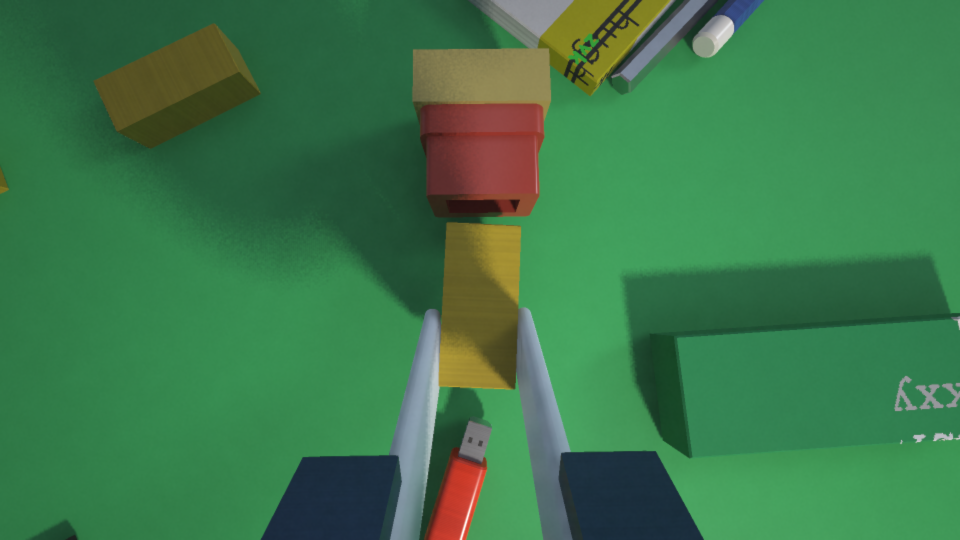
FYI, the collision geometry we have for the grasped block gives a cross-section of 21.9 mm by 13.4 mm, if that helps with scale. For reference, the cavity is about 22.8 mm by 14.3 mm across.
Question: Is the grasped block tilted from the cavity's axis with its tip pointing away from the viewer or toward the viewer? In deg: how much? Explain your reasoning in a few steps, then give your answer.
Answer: If it were straight, the grasped block would be seen about 76° from end-on
It's seen about 78° from end-on
Its tail end leans 78 - 76 = 2° away from the viewer, so its tip points toward the viewer
So: Toward, 2°
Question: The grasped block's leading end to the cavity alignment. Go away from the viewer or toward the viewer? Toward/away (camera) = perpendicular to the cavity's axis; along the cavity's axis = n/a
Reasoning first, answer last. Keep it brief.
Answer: Tip at [483, 228], cavity at [482, 206]
Gap along the axis ≈ 8.0 mm
Pushed straight in, it lands at [483, 203]
Its miss has a component of 3.3 px toward the viewer
Scale that way ≈ 0.94 px/mm
Offset = 3.3 / 0.94 = 3.5 mm
So: Away
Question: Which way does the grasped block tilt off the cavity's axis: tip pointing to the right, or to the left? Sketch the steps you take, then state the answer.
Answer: Tip at [483, 228]
30 mm back along its center line: [479, 325]
If it were straight, that would be at [485, 325]
The difference has a component of 5.8 px to the left
At about 3.29 px/mm, that's 5.8 / 3.29 = 1.8 mm
Its tail end leans asin(1.8 / 30) = 3° that way, so its tip points to the right
So: Right
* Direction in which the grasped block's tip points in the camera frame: [0.04, -0.99, 0.09]
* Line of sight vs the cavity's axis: 73°
